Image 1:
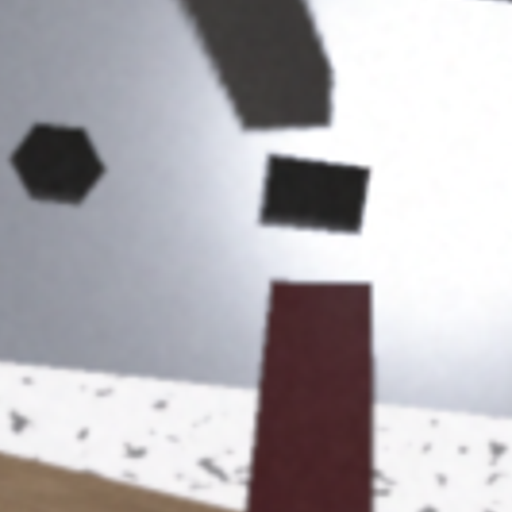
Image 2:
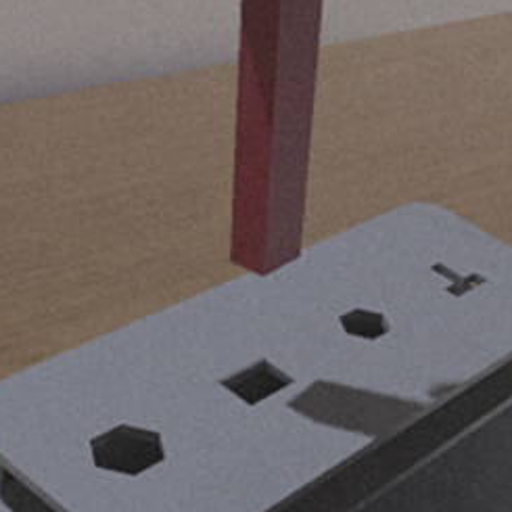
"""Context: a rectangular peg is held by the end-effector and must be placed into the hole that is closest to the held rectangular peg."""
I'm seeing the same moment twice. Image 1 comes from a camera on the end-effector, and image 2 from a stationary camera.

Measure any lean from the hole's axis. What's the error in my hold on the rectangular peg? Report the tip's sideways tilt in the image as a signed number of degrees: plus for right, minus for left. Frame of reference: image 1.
2°

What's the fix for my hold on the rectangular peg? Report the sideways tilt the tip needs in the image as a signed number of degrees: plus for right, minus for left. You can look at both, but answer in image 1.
-2°

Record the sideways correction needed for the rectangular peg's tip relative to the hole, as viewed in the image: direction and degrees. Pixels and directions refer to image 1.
Left, 2°

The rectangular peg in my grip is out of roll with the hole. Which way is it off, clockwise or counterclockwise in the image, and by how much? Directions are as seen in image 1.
Counterclockwise, by 7°.

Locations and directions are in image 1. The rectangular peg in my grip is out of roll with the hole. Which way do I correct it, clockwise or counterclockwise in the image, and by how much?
Clockwise, by 7°.

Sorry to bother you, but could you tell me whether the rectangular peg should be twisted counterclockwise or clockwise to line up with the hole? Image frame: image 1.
Clockwise

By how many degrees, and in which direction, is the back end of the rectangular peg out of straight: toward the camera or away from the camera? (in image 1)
2°, away from the camera

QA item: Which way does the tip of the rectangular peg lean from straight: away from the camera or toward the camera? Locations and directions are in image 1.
The tip leans 2° toward the camera.

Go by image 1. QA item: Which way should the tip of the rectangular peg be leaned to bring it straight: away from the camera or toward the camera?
The tip should be leaned 2° away from the camera.
